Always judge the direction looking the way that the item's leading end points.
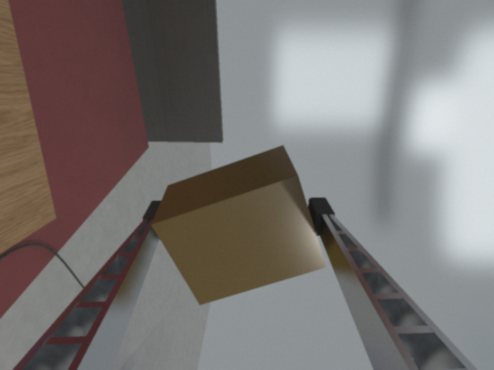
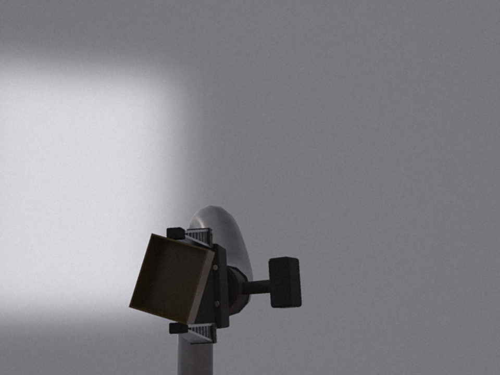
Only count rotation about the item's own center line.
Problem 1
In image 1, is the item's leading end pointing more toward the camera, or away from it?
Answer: Away
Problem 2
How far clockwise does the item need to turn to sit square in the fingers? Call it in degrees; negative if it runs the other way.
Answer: 19.2
